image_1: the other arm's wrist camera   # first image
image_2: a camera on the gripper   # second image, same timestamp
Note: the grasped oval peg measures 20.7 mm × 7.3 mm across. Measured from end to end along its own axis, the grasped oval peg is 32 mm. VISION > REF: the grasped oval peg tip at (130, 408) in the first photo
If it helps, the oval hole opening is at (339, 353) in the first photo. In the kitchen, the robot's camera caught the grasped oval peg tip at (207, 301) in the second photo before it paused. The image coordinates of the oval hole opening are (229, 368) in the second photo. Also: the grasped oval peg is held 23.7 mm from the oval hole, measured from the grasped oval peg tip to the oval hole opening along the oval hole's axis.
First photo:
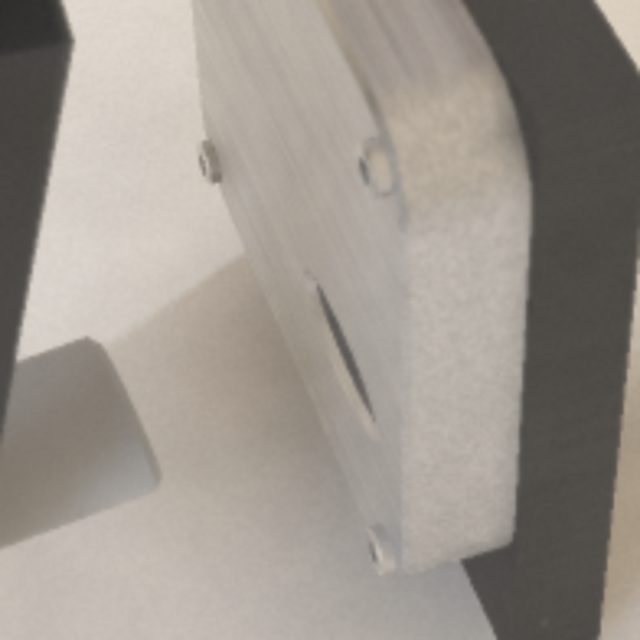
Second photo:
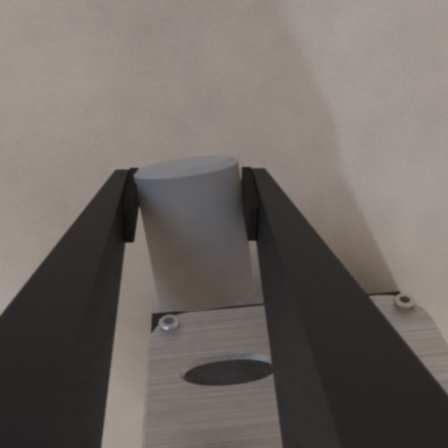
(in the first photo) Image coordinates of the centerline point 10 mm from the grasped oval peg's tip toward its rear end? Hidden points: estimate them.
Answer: (37, 442)
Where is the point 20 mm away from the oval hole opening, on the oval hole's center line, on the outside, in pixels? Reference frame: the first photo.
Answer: (159, 405)
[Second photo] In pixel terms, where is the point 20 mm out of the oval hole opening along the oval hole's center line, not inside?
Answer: (224, 298)
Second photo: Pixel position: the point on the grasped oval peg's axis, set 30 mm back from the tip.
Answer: (186, 174)
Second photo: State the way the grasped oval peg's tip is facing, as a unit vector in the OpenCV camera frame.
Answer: [0.13, 0.94, 0.33]
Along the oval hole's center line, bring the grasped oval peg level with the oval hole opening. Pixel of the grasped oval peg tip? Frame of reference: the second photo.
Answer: (214, 388)
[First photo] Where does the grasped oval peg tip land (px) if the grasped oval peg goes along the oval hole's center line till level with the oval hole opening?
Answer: (350, 345)
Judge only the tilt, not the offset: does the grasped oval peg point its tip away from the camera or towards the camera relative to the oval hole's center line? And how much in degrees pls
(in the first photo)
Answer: away, 1.3°
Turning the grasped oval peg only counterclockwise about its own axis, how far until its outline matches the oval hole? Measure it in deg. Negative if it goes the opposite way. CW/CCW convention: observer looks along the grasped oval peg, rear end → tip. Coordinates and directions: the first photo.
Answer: 1.2
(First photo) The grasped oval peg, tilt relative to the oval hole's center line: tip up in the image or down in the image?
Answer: up
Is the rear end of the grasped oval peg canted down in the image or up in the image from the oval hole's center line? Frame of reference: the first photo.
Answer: down
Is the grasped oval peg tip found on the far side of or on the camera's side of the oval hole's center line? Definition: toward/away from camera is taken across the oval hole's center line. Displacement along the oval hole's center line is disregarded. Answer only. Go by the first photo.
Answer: camera's side
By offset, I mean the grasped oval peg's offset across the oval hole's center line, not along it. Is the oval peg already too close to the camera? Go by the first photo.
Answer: Yes
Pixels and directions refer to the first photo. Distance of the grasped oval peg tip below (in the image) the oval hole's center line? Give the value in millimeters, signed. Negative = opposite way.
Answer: -0.5
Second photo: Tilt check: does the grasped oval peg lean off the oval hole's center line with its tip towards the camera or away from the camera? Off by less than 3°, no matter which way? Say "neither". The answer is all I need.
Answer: neither
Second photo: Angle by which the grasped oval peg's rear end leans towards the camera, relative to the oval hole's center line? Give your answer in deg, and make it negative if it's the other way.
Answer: -1.5
